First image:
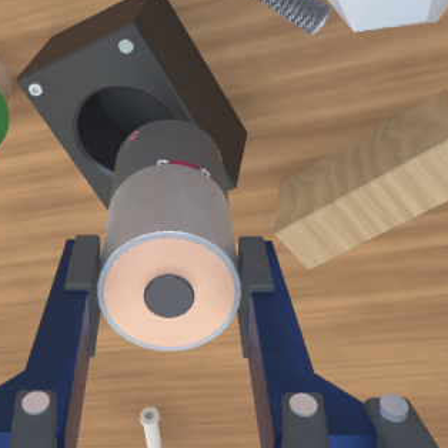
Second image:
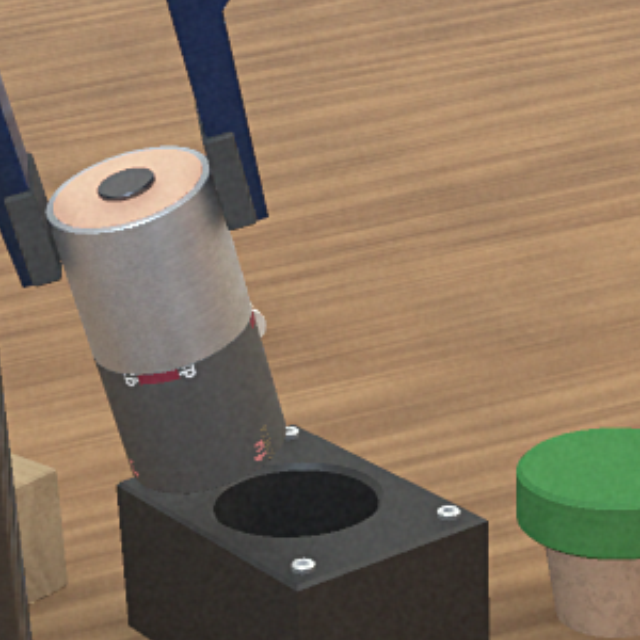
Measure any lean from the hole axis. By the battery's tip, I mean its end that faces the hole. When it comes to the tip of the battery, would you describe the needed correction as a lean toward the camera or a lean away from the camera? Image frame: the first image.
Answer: Toward
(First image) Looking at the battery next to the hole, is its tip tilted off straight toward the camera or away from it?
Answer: Its tip is tilted off away from the camera.
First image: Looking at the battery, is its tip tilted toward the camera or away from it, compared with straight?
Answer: away
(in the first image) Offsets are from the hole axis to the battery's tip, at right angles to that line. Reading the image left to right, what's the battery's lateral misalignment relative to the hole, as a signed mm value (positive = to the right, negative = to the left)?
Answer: +16.7 mm
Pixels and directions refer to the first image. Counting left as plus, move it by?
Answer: 16.7 mm
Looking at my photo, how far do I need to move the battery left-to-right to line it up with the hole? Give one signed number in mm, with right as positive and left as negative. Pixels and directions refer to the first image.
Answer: -16.7 mm
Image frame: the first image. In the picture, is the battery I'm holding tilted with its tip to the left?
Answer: Yes
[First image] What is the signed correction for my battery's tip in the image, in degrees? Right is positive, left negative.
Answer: 8°
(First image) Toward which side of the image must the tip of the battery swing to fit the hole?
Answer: Right
